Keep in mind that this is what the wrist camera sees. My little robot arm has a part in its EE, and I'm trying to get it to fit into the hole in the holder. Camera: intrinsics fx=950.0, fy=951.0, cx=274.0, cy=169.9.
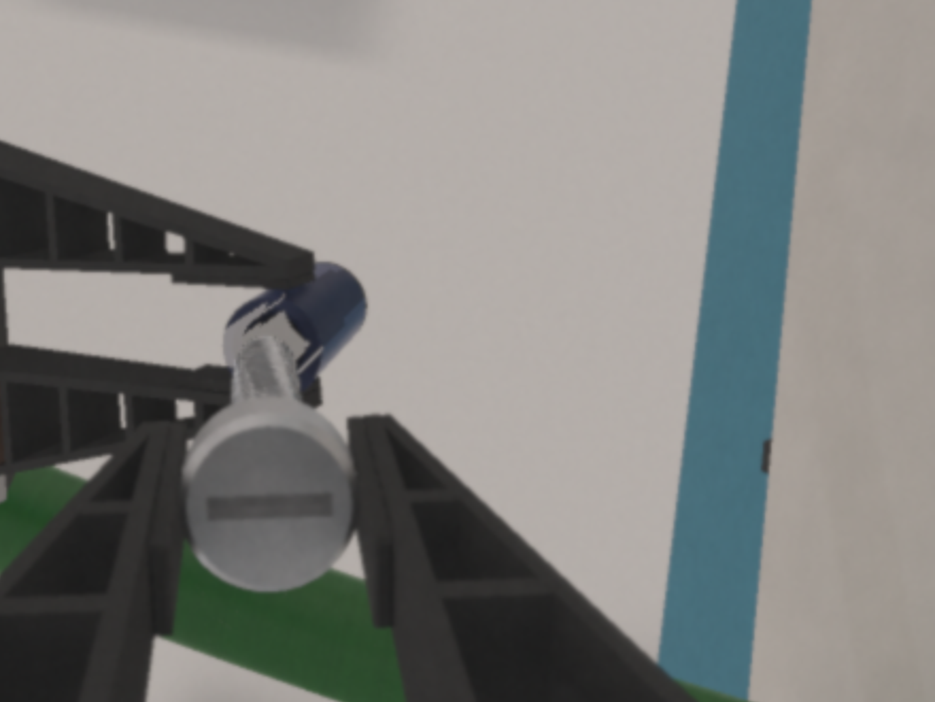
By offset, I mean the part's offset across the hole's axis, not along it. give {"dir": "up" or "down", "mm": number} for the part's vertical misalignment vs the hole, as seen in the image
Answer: {"dir": "down", "mm": 2}
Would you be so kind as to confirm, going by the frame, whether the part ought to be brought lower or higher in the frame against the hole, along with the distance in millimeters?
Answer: Higher, 2 mm
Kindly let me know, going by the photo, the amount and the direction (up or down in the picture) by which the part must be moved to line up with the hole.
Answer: Up, 2 mm
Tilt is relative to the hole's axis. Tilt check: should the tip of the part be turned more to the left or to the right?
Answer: right
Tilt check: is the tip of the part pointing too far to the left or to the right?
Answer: left
